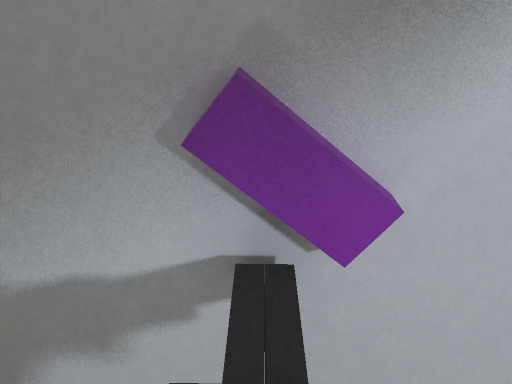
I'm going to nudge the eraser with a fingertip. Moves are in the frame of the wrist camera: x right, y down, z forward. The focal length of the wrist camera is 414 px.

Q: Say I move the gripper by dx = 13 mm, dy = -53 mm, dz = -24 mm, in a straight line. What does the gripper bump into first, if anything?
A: The eraser

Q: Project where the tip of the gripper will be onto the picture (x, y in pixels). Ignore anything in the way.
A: (315, 100)

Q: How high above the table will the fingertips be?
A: 8 mm
